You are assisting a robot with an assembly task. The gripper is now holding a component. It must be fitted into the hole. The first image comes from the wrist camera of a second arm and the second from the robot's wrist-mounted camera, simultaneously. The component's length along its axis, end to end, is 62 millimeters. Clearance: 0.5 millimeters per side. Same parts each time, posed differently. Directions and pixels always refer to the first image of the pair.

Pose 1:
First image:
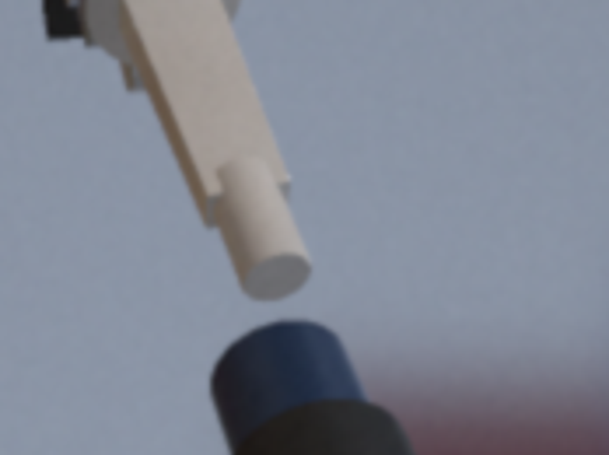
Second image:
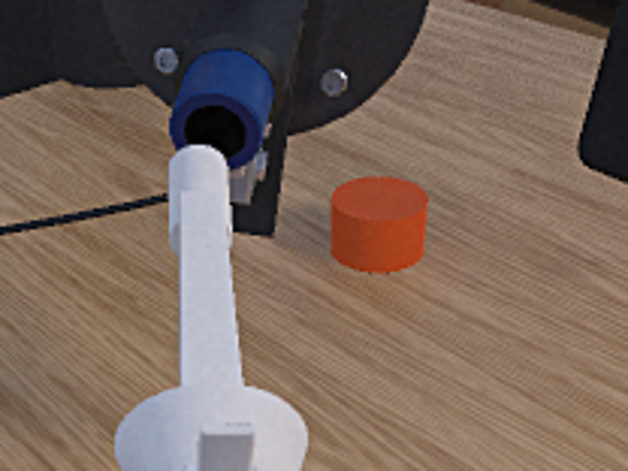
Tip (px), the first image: [277, 278]

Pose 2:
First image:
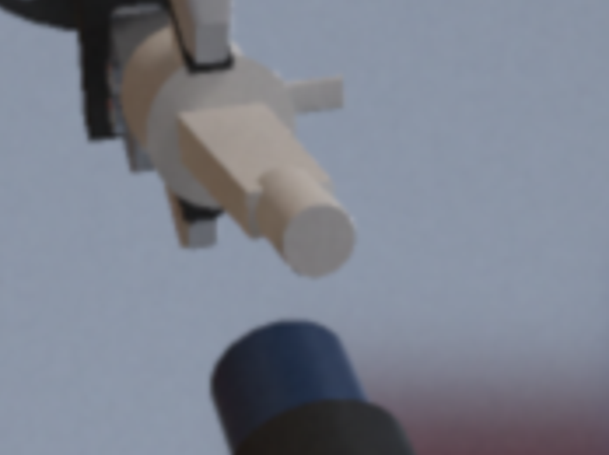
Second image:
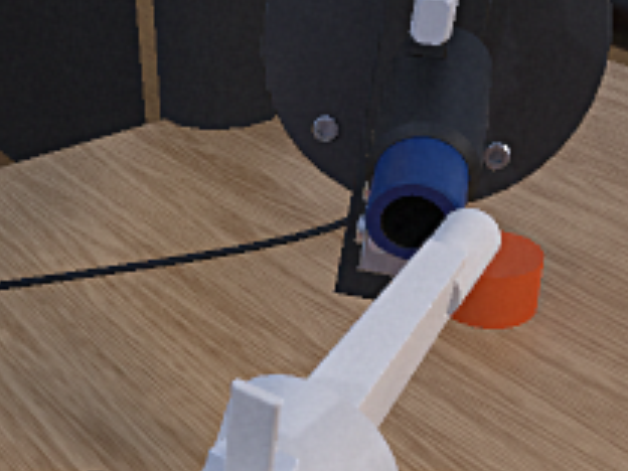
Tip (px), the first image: [319, 241]

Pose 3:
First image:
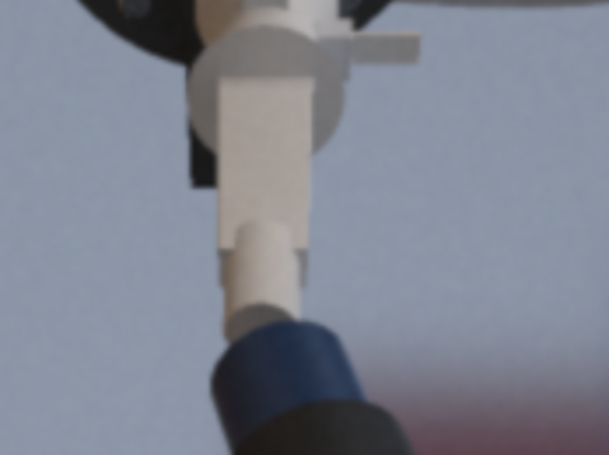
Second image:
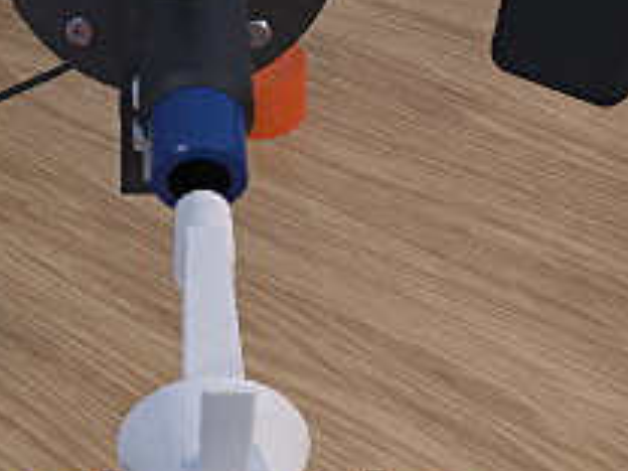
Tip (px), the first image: [261, 332]

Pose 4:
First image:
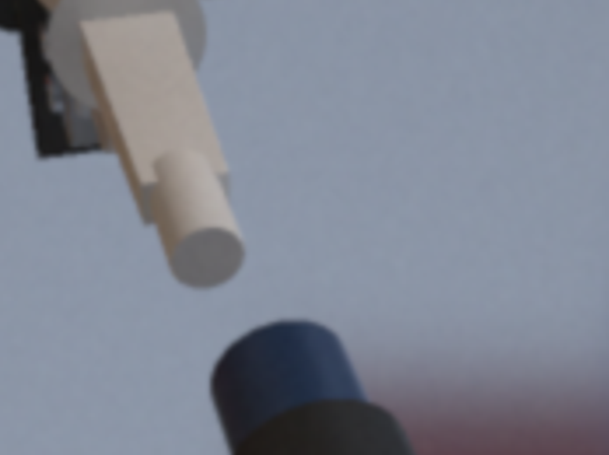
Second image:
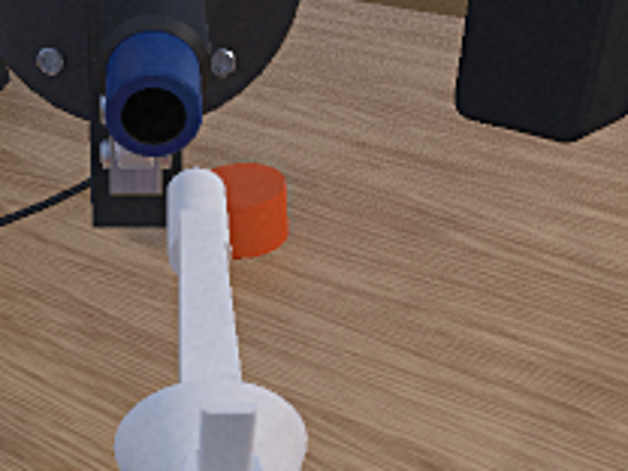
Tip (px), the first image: [208, 258]
